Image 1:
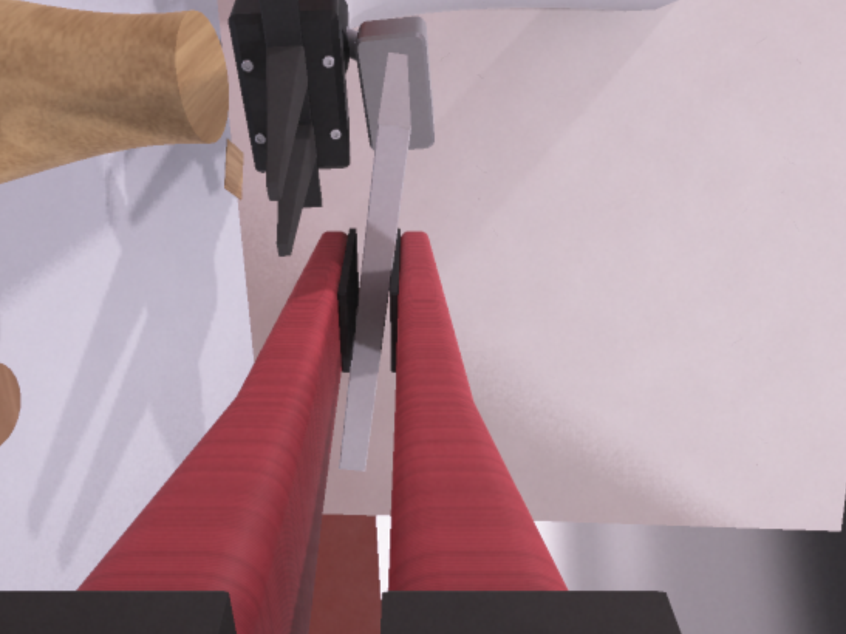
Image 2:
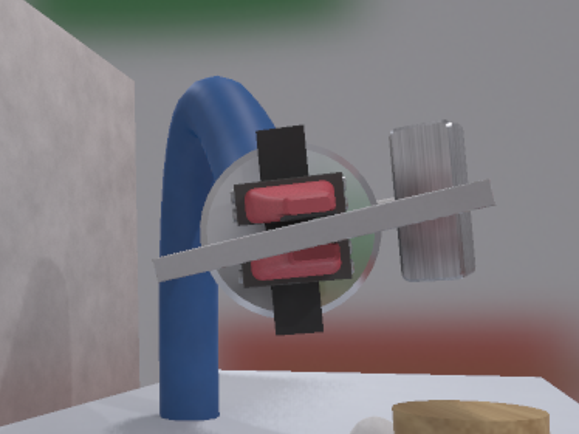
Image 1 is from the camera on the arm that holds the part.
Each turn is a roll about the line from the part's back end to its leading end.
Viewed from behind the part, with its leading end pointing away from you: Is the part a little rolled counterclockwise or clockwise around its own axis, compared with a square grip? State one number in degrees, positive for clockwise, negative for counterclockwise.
8
